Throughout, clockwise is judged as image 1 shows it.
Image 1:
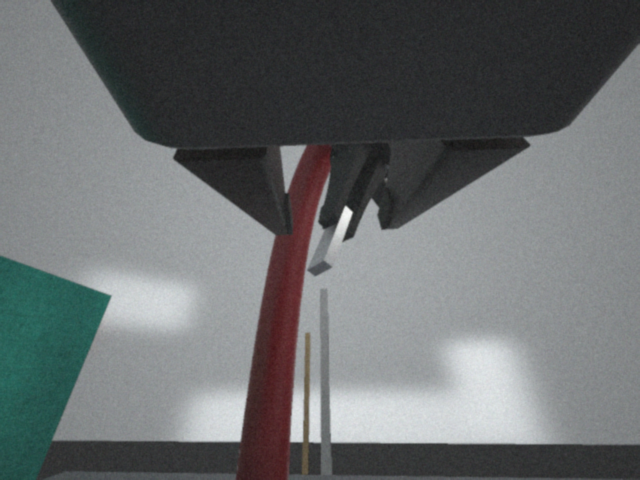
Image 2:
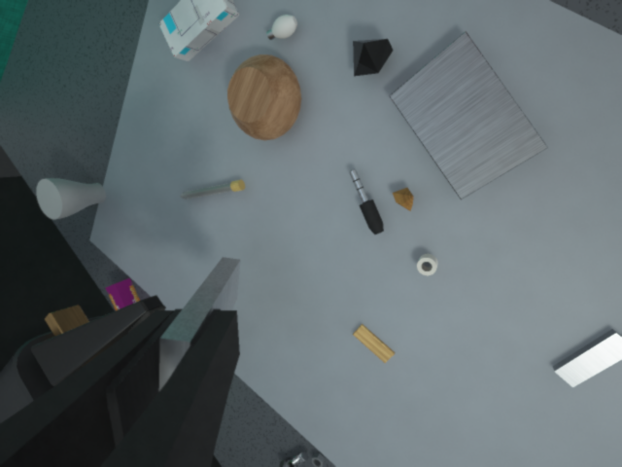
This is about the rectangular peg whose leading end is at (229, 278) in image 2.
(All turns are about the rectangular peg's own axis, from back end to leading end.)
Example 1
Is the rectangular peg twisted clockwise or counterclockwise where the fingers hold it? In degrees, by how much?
counterclockwise, 9 deg
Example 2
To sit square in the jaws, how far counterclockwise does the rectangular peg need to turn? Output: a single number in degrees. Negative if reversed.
-9
